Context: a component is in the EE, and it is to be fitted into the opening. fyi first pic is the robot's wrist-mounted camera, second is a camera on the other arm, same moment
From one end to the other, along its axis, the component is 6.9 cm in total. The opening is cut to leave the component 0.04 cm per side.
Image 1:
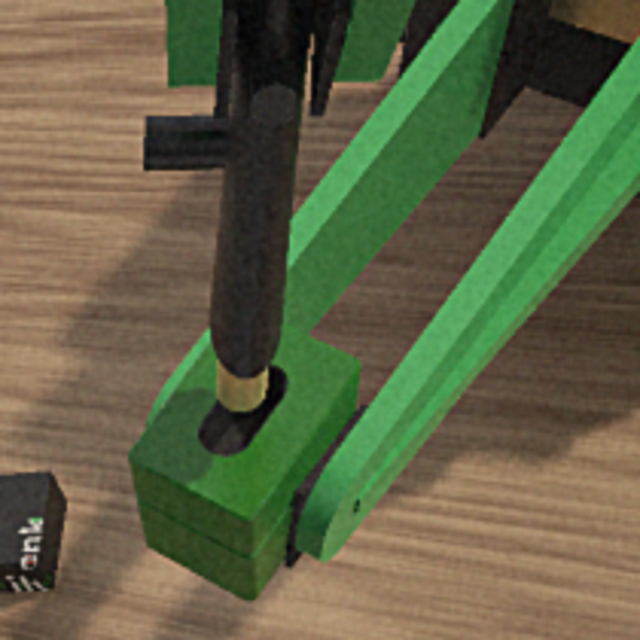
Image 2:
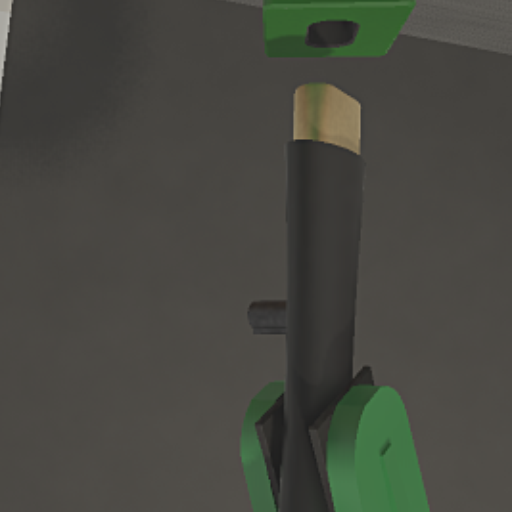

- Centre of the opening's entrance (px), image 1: (243, 408)
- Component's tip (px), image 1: (240, 370)
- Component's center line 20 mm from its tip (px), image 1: (253, 227)
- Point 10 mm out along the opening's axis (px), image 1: (241, 358)
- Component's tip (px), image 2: (328, 97)
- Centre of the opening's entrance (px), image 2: (331, 35)
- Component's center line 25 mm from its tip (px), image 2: (322, 281)
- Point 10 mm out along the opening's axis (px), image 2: (328, 112)
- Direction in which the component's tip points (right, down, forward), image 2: [0.03, -1.00, 0.00]
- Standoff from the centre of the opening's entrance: 8 mm
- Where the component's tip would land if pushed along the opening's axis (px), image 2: (331, 35)
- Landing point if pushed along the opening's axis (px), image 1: (242, 410)
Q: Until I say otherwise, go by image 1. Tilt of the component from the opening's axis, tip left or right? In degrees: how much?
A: 5° left
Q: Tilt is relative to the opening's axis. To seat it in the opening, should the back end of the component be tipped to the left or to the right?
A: left
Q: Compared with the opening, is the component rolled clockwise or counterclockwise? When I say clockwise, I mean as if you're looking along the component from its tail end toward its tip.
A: Counterclockwise
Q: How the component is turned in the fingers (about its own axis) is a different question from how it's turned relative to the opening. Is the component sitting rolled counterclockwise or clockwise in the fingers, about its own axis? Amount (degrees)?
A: 0°
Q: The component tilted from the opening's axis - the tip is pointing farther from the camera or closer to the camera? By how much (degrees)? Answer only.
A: 8° closer
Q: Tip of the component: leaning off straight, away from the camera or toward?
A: Toward
